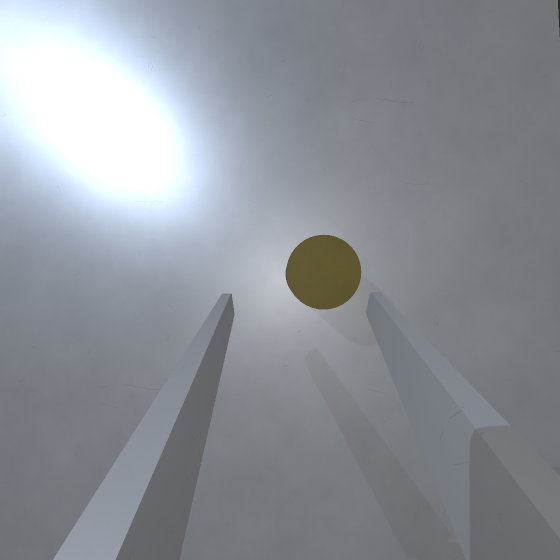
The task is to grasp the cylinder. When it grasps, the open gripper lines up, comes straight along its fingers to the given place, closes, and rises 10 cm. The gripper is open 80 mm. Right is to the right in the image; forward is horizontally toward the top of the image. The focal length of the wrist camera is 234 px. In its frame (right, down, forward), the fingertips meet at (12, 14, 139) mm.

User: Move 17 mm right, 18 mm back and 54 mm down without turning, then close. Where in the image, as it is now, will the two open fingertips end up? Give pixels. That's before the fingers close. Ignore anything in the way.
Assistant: (267, 317) and (364, 317)

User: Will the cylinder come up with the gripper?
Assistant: No

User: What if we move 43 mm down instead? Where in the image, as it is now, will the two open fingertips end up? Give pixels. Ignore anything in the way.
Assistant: (244, 297) and (347, 296)
